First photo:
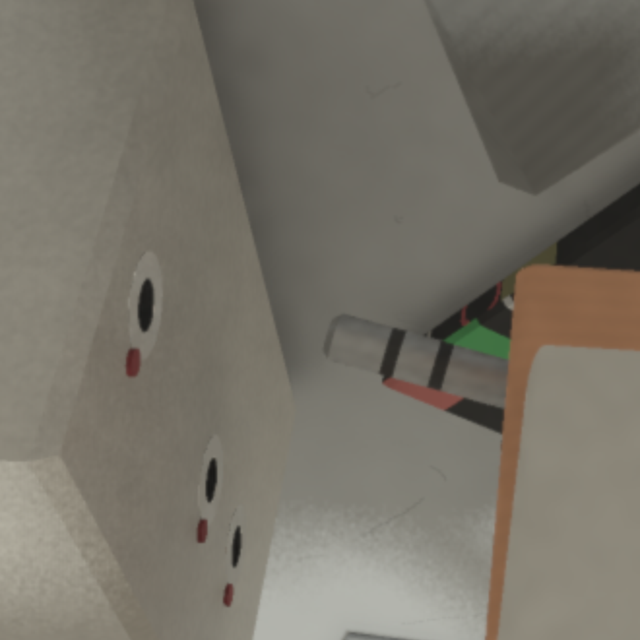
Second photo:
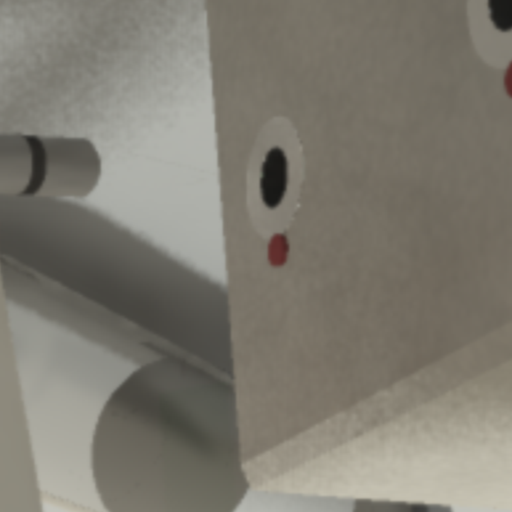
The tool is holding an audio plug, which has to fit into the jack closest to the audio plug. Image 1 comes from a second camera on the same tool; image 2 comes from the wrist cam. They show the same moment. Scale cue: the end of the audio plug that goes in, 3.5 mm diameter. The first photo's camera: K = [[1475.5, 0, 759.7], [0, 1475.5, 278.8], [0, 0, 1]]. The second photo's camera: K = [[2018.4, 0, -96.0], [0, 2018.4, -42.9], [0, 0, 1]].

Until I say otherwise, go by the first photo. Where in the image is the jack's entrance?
[145, 305]

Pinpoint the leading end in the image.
[328, 334]

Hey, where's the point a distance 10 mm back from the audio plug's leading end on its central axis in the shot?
[465, 372]

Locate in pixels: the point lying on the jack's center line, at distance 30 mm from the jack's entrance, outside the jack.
[574, 329]

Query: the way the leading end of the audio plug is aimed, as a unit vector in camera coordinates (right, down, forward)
[-0.94, -0.28, -0.18]

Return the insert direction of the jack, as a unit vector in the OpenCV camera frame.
[-0.99, -0.06, -0.11]

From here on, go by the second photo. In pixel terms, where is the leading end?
[89, 168]

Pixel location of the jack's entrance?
[274, 177]

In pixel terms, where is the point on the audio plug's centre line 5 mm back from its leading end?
[18, 164]

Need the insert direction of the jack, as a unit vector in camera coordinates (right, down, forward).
[0.96, 0.14, 0.26]

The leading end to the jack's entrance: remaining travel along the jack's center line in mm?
13 mm

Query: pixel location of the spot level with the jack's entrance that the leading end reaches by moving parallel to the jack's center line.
[281, 190]

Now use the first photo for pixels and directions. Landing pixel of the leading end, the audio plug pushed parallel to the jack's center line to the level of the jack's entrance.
[144, 324]

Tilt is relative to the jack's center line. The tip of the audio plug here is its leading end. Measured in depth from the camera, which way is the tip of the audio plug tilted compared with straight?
Toward the camera

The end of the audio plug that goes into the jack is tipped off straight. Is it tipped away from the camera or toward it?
toward

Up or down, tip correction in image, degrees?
Down 13°

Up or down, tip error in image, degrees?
Up 13°
